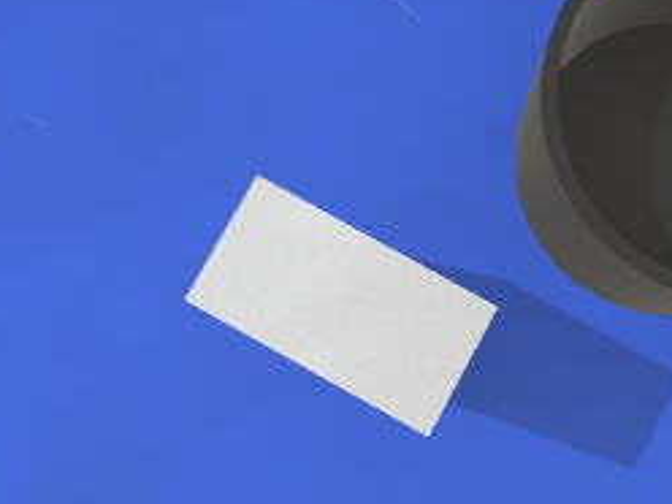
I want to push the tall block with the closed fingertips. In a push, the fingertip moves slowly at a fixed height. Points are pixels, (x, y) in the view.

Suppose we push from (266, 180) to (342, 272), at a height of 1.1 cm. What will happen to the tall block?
It slides along with almost no turn.
